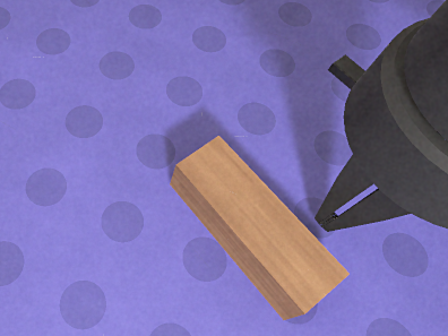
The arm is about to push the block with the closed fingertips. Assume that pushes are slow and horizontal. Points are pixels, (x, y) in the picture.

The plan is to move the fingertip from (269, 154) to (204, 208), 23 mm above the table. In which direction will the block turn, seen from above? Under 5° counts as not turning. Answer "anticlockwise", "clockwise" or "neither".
anticlockwise
